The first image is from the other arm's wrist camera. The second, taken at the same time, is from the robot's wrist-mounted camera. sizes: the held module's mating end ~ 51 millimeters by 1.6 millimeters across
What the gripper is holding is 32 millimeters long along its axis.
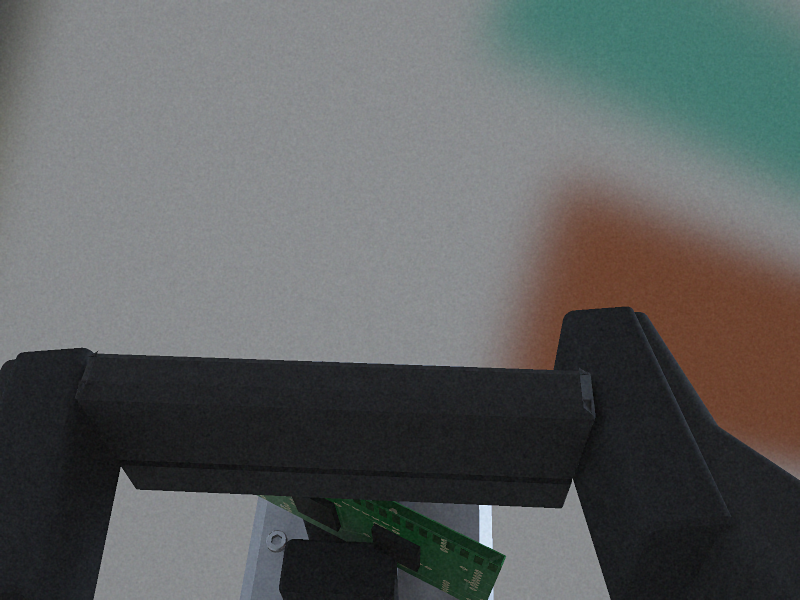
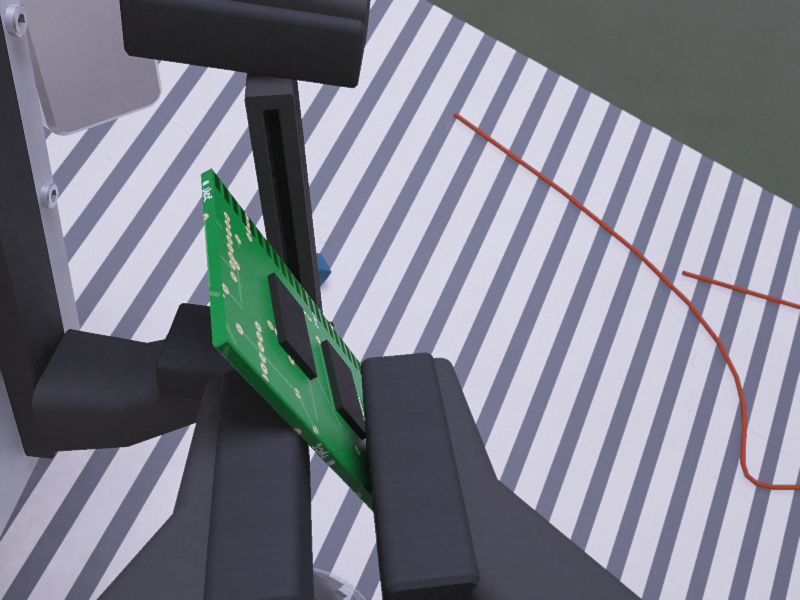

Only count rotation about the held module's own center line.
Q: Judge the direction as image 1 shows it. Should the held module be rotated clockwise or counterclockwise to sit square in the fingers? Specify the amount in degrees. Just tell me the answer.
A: 23° counterclockwise
